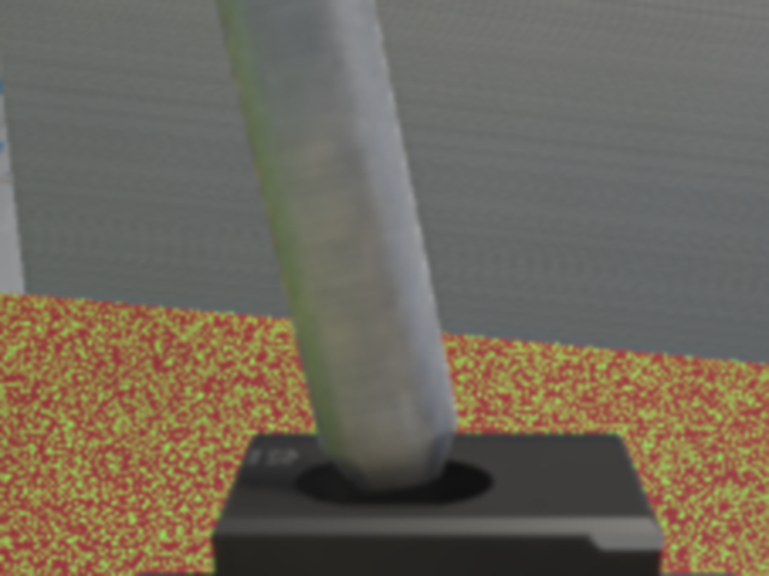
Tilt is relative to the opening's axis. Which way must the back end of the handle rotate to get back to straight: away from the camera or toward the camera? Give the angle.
Toward the camera, 4°

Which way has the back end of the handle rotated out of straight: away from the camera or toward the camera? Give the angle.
Away from the camera, 4°

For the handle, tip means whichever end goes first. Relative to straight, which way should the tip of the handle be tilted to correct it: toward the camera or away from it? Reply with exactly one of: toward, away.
away

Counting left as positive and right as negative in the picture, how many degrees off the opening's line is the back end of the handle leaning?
11°

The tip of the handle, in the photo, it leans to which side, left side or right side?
right

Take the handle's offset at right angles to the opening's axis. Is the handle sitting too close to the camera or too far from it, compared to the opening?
Too close

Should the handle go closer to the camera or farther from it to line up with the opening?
Farther
